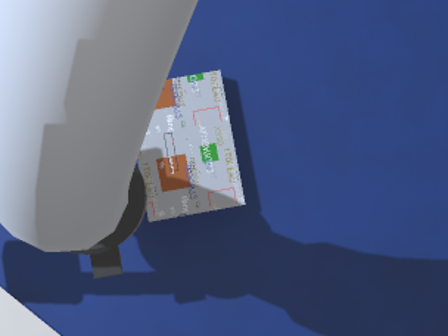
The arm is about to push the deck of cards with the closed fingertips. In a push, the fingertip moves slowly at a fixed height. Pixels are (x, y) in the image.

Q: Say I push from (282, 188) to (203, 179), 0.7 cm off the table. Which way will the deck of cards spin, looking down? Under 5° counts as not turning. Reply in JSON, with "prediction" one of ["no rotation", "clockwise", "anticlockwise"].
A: {"prediction": "clockwise"}

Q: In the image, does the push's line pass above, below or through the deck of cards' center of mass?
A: Below it

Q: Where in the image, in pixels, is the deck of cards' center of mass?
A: (184, 146)

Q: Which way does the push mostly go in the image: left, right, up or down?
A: left
